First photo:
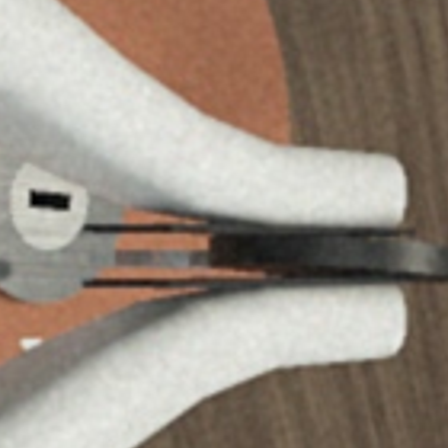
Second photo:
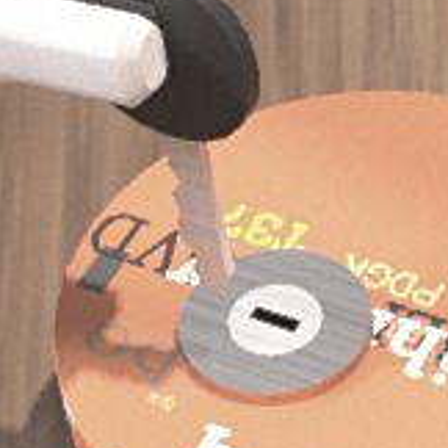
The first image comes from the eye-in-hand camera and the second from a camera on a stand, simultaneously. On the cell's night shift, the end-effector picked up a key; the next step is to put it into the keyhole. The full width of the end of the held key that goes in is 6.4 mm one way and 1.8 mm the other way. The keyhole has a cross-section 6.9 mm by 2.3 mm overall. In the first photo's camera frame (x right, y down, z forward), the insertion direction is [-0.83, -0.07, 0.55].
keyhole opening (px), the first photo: (49, 200)
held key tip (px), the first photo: (91, 259)
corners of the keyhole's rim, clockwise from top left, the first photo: (29, 188), (71, 193), (70, 212), (27, 207)
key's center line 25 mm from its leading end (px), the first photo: (242, 259)
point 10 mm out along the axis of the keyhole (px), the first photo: (106, 204)
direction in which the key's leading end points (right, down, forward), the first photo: [-0.79, 0.00, 0.61]
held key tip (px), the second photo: (214, 285)
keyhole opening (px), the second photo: (275, 319)
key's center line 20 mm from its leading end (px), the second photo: (187, 167)
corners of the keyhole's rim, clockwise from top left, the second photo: (256, 305), (302, 321), (293, 333), (248, 317)
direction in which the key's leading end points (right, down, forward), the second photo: [0.05, 0.67, 0.74]
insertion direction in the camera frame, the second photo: [0.01, 0.60, 0.80]
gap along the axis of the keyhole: 0.0120 m
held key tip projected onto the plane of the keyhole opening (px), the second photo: (227, 346)
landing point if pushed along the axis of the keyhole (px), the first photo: (23, 252)
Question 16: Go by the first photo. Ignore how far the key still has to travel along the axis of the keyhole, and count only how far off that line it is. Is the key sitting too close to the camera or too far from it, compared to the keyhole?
Too close
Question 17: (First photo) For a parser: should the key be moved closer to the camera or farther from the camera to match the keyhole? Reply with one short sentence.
It should be moved farther from the camera.
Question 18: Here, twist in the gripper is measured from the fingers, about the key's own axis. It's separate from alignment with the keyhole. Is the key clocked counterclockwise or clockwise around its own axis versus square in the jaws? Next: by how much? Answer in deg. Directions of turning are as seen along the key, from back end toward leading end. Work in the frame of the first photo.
5° clockwise
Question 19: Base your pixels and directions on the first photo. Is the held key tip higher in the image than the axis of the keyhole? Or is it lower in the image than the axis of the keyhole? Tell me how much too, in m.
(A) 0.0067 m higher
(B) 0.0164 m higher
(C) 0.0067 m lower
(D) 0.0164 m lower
C
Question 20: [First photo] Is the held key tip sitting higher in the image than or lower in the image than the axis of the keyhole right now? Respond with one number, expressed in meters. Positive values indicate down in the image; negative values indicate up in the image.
0.0067
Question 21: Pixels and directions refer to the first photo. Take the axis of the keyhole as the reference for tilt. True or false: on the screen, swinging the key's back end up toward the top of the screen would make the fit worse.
True
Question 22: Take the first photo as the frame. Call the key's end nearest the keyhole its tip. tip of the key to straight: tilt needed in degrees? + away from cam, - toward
-4°
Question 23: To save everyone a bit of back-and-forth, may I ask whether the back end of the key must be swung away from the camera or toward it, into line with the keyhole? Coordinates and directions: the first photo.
Away
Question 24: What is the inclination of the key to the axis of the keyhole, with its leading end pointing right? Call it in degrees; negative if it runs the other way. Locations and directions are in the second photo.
1
